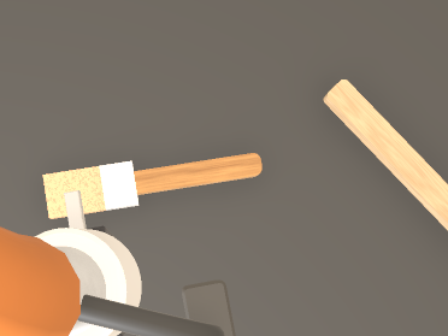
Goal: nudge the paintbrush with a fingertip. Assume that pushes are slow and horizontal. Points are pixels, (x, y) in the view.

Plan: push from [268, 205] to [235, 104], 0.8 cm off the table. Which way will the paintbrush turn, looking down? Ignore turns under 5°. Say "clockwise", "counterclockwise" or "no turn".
counterclockwise
